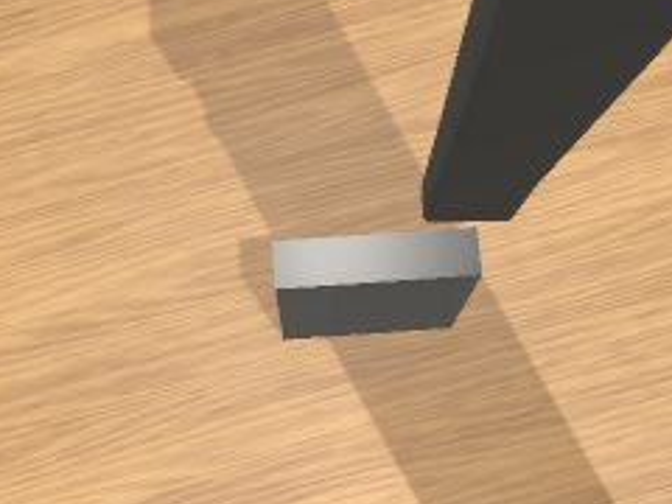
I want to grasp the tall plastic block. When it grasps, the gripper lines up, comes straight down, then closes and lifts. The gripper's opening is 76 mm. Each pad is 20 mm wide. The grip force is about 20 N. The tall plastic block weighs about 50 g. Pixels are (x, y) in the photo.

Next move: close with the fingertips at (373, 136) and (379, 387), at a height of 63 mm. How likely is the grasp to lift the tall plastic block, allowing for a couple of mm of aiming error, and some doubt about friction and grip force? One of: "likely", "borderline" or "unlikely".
borderline
